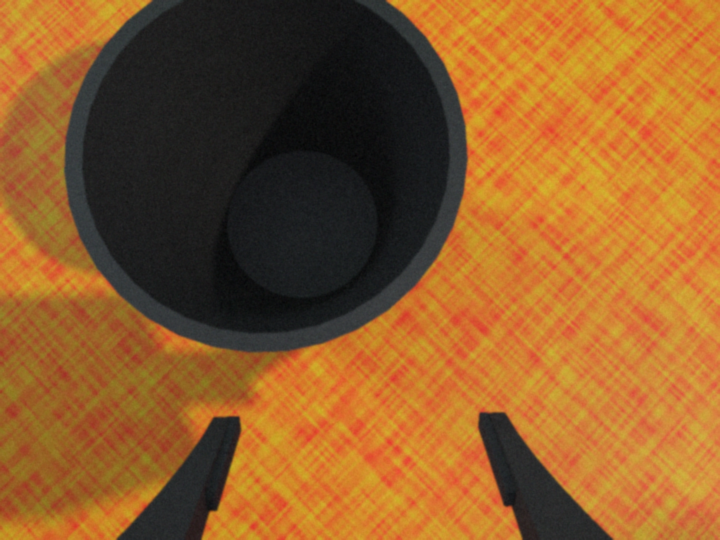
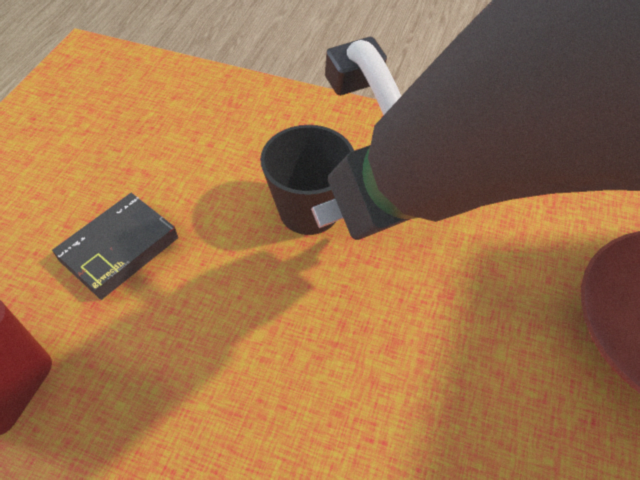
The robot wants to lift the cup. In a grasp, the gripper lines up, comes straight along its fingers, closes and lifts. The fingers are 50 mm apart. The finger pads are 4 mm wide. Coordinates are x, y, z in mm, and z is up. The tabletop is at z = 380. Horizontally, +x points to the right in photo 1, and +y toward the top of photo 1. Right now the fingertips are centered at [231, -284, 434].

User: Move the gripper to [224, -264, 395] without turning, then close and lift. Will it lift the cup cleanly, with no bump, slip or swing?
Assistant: No

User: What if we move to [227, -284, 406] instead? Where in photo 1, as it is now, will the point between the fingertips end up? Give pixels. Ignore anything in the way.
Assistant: [343, 403]

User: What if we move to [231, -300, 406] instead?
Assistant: [359, 467]
